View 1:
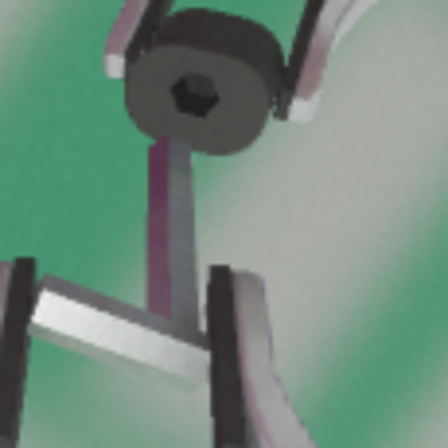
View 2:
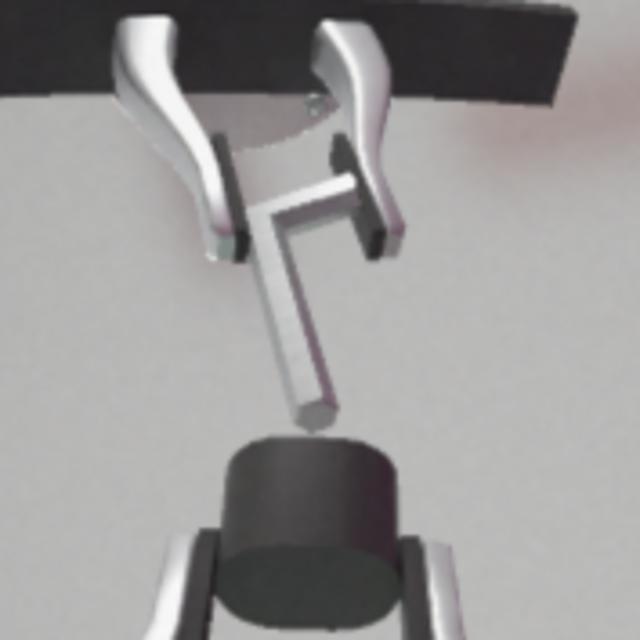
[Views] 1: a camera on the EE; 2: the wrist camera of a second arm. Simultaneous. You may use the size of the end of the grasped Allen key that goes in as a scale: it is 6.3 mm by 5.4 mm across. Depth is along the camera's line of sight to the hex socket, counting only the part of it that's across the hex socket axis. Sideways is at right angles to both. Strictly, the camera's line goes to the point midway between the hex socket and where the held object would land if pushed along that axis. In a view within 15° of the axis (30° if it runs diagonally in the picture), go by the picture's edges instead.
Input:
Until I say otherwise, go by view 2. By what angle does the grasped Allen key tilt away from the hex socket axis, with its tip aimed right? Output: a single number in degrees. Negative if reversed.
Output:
13.1

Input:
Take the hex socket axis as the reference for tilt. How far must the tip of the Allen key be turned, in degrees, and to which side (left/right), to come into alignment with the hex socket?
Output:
13.1 degrees, left

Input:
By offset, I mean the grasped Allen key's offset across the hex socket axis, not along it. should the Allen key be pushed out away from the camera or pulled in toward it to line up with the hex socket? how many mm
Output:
pulled in toward the camera, 3.3 mm

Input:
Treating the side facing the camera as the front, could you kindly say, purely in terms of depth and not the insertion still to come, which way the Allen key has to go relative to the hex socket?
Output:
Toward the front
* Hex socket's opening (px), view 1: [194, 94]
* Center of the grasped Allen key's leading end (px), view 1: [170, 153]
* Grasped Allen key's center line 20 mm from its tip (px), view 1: [171, 235]
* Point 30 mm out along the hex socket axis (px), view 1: [143, 190]
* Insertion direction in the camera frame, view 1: [0.14, -0.51, 0.85]
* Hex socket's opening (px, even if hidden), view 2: [314, 474]
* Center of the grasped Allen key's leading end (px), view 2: [316, 418]
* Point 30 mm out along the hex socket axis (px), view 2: [321, 308]
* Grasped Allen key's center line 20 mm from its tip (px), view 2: [288, 318]
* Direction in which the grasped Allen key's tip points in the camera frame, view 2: [0.26, 0.76, -0.59]
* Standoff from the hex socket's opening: 1.26 cm
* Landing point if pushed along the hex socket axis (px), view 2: [313, 493]
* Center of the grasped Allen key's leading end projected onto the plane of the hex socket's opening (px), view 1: [190, 116]

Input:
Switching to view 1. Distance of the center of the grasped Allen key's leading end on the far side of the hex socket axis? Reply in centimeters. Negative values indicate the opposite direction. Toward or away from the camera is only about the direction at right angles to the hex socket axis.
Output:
0.32

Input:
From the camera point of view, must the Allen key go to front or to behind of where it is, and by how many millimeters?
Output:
To front, 3.2 mm
